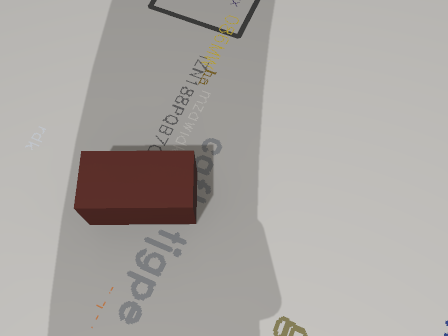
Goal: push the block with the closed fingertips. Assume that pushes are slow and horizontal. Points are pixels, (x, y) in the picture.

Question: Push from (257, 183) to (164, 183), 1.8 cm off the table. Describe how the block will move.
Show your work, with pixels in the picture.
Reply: In the picture, it goes mostly left.
The center of mass is at (140, 188). Projected to the push's height, it's at (137, 183).
The push's line passes through the center of mass.
Pushing left, through the center of mass, slides it with almost no turn.
Answer: It slides along with almost no turn.
